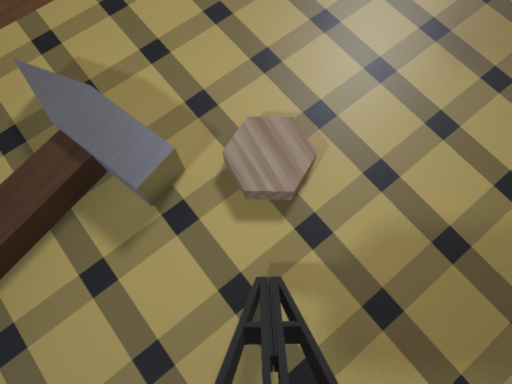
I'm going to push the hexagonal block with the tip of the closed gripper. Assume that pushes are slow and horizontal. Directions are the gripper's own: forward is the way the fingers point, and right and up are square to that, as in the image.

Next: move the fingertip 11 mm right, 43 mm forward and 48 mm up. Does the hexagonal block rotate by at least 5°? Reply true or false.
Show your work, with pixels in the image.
The push goes from [268, 283] to [286, 152].
In the image, it goes mostly up.
The center of mass is at [269, 157].
The push's line passes right of the center of mass.
Pushing up, right of the center of mass, turns it counterclockwise.
Answer: true

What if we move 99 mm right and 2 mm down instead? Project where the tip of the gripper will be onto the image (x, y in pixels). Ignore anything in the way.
[491, 283]
